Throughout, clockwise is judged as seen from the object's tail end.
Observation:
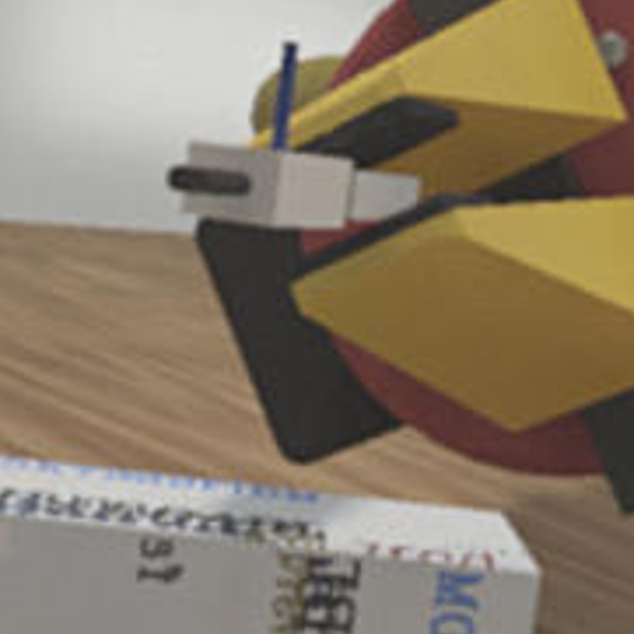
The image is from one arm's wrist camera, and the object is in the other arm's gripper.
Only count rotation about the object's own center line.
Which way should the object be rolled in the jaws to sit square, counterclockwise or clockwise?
Clockwise
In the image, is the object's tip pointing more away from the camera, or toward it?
Toward
